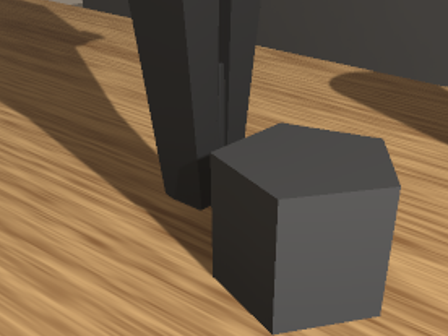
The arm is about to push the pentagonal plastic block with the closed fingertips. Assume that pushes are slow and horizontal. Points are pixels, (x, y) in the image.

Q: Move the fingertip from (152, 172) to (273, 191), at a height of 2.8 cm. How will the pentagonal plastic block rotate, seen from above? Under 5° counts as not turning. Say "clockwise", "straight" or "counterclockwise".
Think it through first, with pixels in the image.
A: In the image, it goes mostly right.
The center of mass is at (305, 222). Projected to the push's height, it's at (307, 198).
The push's line passes through the center of mass.
Pushing right, through the center of mass, slides it with almost no turn.
Answer: straight
